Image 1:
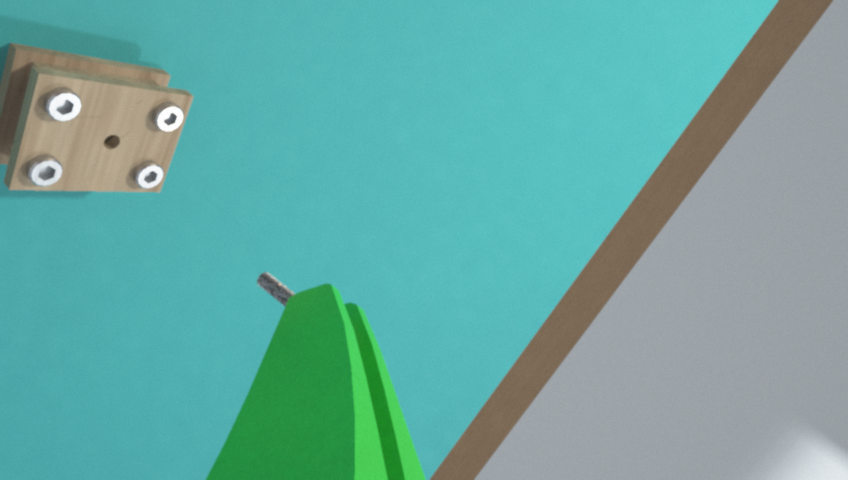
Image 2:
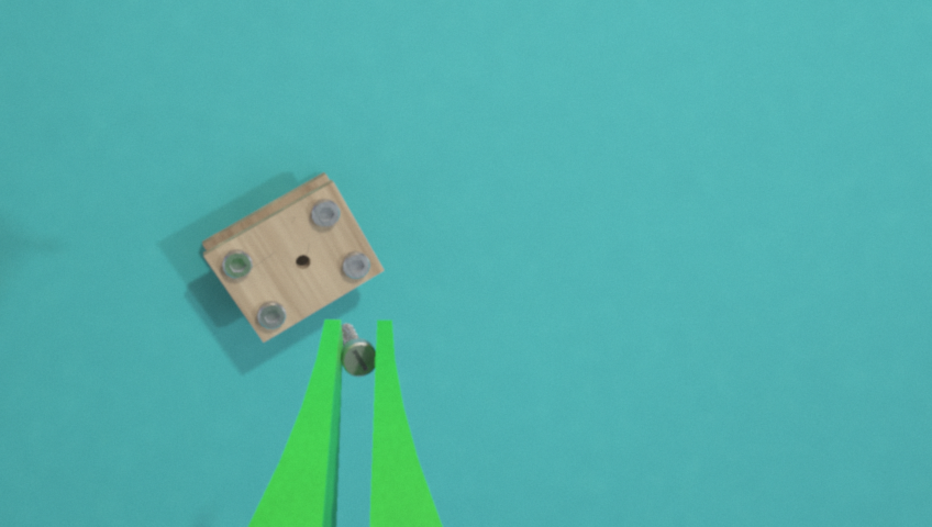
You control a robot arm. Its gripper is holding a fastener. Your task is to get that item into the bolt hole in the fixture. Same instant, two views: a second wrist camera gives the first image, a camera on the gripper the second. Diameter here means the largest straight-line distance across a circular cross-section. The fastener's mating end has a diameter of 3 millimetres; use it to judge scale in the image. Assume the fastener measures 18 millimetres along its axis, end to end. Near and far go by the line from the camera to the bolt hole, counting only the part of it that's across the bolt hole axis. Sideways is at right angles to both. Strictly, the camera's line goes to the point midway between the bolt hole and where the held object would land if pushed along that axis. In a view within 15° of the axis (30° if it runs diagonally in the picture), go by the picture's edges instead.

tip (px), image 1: [262, 278]
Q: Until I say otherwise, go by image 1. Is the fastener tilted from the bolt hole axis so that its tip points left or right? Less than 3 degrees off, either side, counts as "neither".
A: left
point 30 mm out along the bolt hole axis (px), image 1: [181, 216]
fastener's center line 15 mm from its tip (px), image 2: [357, 355]
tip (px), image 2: [345, 331]
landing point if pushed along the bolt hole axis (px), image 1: [121, 132]
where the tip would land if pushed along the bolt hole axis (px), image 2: [302, 250]
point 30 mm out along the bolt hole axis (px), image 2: [323, 301]
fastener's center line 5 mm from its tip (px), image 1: [279, 291]
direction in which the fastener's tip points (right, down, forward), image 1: [-0.73, -0.47, 0.50]
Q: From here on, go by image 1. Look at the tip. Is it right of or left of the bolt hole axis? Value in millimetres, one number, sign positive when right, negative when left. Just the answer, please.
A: 3.0
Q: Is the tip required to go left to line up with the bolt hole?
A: yes
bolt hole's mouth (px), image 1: [111, 142]
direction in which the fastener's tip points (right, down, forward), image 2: [-0.27, -0.19, 0.94]
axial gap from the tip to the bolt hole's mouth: 55.1 mm
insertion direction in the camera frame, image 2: [-0.33, -0.30, 0.89]
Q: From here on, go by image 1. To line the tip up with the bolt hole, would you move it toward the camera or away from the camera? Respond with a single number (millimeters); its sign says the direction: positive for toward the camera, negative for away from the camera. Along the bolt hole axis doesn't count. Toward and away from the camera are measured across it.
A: -0.5
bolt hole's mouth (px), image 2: [303, 262]
